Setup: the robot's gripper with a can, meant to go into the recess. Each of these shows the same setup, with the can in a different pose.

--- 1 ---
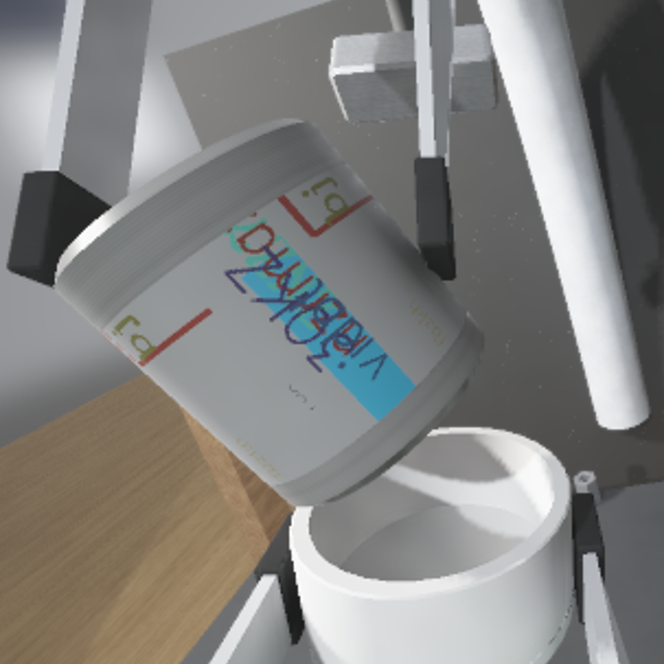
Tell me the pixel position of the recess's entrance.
(436, 491)

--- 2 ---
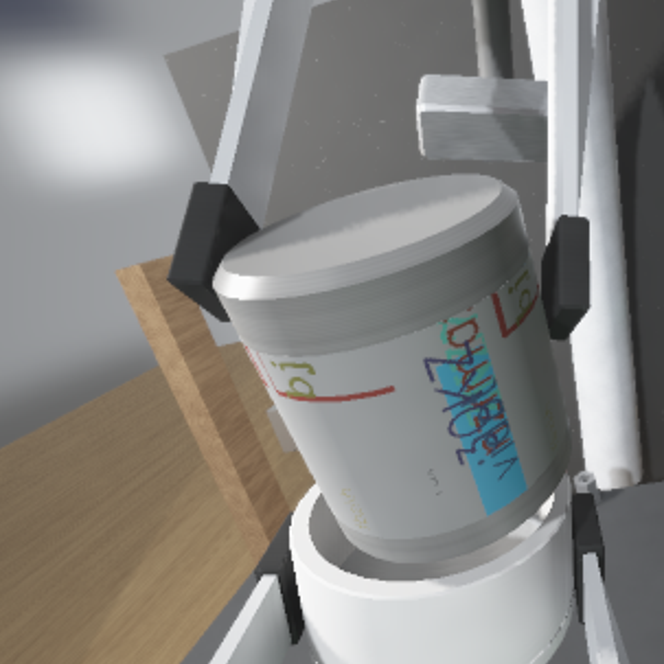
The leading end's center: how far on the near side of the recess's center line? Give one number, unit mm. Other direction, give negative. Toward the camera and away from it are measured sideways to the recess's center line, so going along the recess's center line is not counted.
3.5
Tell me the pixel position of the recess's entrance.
(436, 491)

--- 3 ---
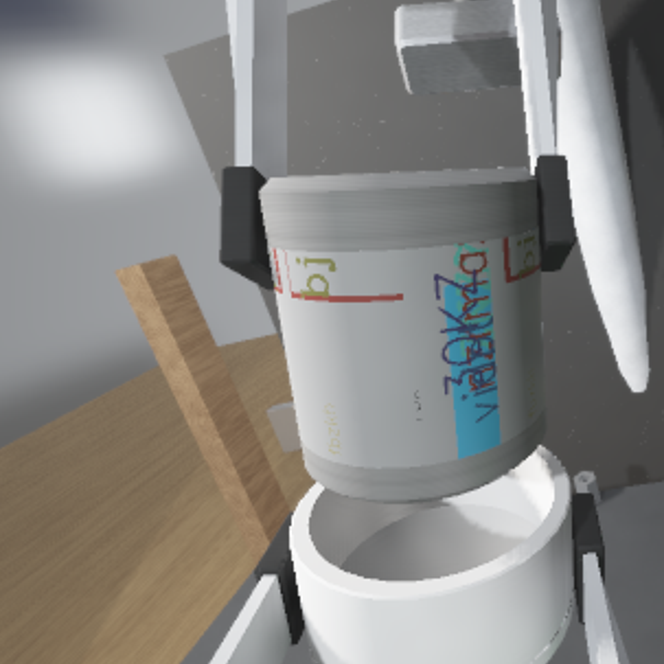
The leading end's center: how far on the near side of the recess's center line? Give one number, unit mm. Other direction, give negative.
0.0
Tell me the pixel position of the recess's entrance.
(436, 491)
